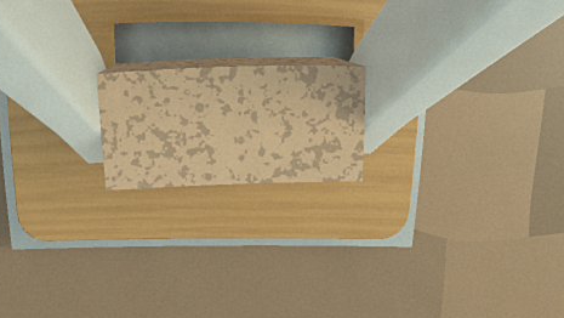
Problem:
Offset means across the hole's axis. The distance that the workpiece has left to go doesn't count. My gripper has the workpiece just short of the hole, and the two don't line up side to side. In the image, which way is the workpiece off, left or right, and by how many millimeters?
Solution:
Left, 2 mm
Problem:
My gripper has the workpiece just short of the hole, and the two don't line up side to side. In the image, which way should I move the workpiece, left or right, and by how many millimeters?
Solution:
Right, 2 mm
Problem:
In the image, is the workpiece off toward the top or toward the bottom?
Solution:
Bottom
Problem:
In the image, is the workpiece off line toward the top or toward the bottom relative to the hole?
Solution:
Toward the bottom
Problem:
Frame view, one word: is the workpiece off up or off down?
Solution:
down
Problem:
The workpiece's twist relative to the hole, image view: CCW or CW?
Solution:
CCW
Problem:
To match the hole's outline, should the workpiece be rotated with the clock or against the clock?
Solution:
with
